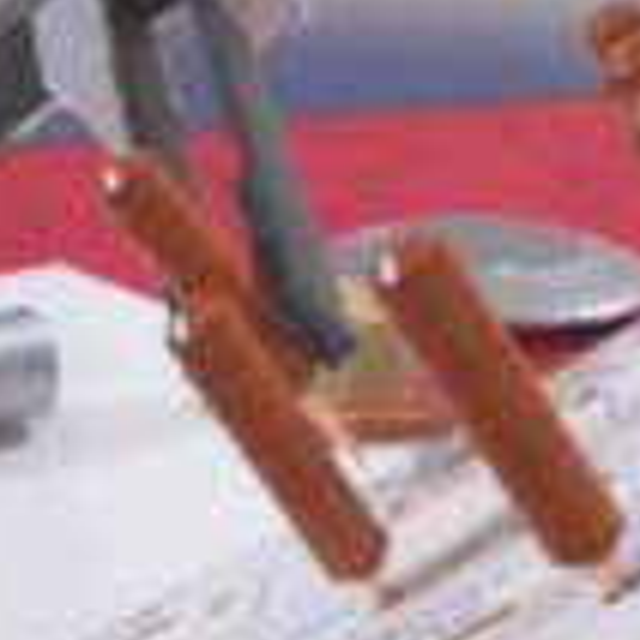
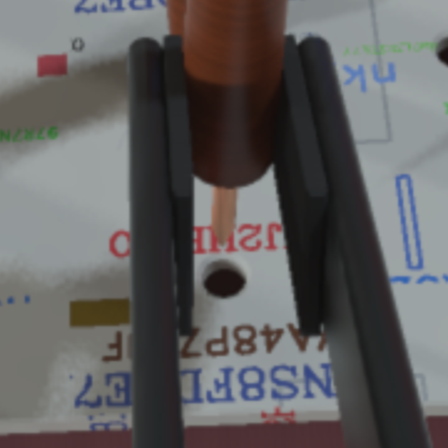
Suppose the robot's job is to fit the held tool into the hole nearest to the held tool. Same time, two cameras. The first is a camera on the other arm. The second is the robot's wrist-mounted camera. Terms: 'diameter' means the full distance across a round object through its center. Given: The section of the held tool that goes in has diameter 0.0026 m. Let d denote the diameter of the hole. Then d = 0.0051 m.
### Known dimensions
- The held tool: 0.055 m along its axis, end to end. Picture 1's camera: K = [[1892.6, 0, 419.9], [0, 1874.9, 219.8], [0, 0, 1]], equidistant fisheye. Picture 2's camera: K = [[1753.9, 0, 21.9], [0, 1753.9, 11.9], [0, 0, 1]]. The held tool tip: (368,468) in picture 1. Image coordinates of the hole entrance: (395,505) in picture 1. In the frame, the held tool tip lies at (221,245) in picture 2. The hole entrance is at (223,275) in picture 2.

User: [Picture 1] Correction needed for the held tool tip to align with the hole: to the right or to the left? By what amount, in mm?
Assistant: right, 0.1 mm
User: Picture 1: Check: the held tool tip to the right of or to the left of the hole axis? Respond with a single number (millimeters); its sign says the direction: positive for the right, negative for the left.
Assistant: -0.1
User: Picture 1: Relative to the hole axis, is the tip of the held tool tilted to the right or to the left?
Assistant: right
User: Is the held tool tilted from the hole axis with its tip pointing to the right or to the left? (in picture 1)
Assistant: right
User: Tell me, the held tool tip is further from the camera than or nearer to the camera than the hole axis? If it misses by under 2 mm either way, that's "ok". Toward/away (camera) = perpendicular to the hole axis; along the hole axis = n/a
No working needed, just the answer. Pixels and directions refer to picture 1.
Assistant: ok
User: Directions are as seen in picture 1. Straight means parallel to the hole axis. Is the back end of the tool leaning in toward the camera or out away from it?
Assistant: toward
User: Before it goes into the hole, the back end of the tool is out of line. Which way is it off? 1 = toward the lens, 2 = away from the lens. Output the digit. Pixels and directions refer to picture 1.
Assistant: 1
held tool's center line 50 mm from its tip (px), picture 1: (136,191)
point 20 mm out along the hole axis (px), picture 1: (315,390)
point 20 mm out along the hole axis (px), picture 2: (215,179)
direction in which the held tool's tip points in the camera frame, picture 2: [0.05, 0.67, 0.74]
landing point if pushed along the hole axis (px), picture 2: (224,275)
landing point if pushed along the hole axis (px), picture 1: (394,506)
